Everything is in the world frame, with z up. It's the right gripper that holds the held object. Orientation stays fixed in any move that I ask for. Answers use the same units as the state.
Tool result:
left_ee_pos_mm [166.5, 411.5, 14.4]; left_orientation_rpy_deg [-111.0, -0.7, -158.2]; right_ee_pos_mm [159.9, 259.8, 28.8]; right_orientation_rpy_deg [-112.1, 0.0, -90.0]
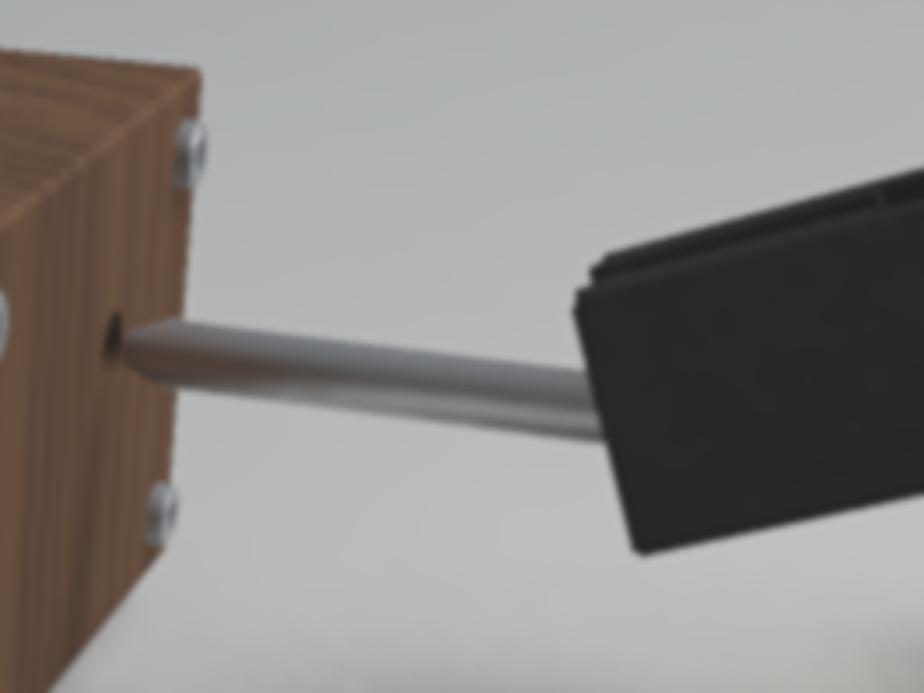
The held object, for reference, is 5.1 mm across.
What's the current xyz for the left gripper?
[166.5, 411.5, 14.4]

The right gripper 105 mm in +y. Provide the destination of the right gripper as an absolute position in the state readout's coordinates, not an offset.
[159.9, 364.8, 28.8]
